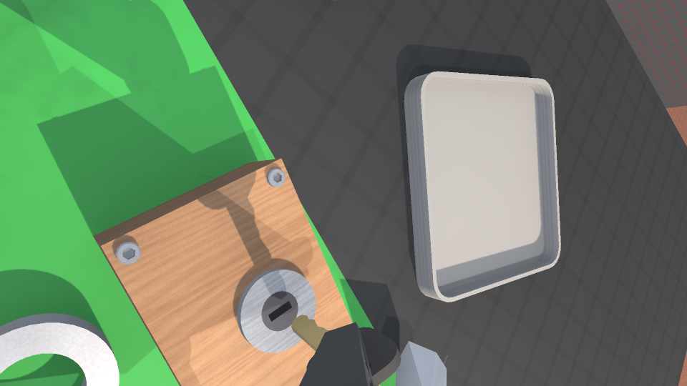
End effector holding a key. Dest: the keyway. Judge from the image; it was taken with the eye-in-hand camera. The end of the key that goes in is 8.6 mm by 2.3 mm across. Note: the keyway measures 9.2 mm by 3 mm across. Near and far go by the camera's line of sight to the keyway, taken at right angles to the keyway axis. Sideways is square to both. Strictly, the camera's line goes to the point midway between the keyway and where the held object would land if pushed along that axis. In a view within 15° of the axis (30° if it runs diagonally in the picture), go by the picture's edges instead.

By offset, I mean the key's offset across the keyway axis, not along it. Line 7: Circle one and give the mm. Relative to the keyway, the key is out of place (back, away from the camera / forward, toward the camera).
Back, away from the camera, 4.7 mm
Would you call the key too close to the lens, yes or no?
No
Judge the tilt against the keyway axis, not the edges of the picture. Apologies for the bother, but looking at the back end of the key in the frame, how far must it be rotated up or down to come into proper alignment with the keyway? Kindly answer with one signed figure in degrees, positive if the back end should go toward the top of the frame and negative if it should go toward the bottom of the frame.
+5.0°
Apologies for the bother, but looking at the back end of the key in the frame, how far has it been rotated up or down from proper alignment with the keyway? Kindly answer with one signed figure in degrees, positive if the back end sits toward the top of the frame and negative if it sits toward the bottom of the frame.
-5.0°
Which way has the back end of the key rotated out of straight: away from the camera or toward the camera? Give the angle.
Toward the camera, 2.7°
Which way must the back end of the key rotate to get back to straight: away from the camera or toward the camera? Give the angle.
Away from the camera, 2.7°
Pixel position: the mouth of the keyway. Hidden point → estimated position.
(280, 311)
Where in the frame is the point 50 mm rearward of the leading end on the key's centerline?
(374, 379)
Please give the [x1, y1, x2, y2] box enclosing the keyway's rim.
[268, 300, 292, 321]
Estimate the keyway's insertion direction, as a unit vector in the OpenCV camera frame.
[-0.55, -0.01, 0.83]
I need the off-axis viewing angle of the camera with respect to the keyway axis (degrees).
29.5 degrees
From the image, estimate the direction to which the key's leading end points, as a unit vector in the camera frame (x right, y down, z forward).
[-0.48, -0.06, 0.88]
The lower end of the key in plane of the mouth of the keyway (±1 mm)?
no
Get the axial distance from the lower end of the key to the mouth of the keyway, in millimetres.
6.6 mm
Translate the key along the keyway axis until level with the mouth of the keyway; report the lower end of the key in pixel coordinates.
(290, 314)
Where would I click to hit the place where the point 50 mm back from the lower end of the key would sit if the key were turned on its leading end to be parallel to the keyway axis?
(388, 367)
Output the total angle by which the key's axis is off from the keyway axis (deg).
5.6 degrees
